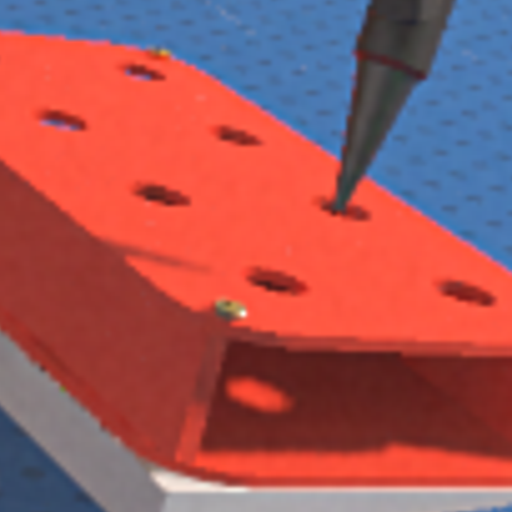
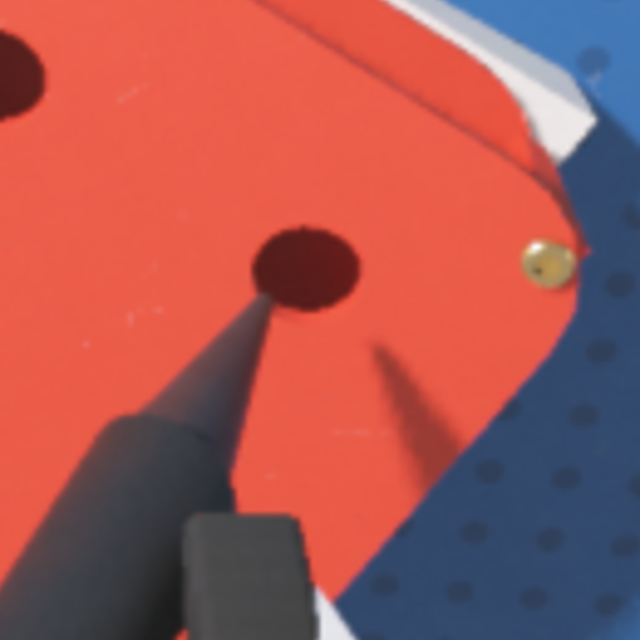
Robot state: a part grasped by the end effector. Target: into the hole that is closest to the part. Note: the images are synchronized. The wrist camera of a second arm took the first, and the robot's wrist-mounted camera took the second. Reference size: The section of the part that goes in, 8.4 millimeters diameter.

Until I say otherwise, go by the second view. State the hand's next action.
Swing the part's rear end 21 degrees to the right, pivoting on its tip. Shift the part 3.6 mm to the right and 4.7 mm away from the viewer. Then push it straight in.
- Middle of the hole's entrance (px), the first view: (273, 280)
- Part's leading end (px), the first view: (337, 211)
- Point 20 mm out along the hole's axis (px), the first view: (313, 136)
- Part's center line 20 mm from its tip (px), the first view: (389, 67)
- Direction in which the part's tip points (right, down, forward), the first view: [-0.34, 0.94, -0.02]
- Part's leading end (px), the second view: (264, 302)
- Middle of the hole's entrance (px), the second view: (307, 275)
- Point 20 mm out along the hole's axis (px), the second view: (321, 435)
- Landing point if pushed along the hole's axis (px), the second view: (261, 227)
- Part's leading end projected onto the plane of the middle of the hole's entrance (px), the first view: (315, 287)

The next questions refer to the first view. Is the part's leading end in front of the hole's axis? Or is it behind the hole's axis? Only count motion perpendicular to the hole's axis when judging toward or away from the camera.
Behind

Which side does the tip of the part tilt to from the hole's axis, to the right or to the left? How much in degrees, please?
Left, 4 degrees

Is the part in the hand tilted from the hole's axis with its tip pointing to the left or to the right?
Left

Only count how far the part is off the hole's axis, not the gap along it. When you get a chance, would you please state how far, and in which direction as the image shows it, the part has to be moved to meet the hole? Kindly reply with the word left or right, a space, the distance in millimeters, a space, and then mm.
left 5.5 mm

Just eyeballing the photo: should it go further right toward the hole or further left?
It should go further left.
